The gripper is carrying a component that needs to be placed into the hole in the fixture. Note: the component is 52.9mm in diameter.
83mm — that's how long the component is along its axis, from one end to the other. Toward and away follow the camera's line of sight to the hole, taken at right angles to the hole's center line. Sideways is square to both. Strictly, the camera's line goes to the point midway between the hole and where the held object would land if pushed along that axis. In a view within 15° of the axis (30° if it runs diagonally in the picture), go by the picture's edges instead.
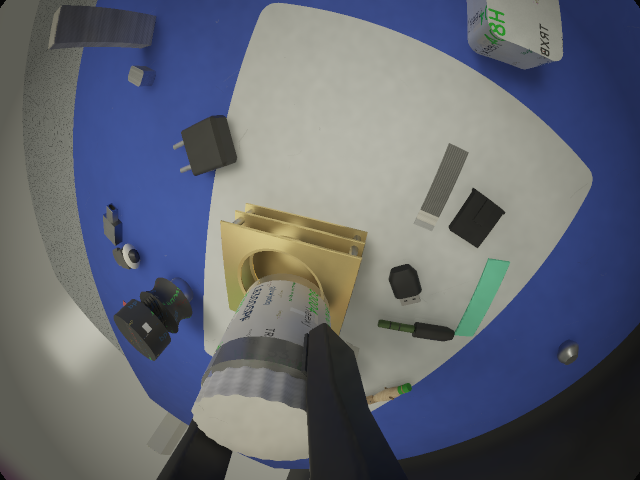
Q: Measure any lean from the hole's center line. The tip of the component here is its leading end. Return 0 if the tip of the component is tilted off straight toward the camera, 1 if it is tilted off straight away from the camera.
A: 1
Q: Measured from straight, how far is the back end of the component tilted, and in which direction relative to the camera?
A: 17°, toward the camera
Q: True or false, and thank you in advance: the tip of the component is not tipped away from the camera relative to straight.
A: False
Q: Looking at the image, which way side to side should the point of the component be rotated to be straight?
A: Right
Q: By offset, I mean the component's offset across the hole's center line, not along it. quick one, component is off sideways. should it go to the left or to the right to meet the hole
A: to the left
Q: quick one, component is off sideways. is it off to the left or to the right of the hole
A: to the right
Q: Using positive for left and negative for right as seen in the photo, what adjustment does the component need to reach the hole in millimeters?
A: +11 mm
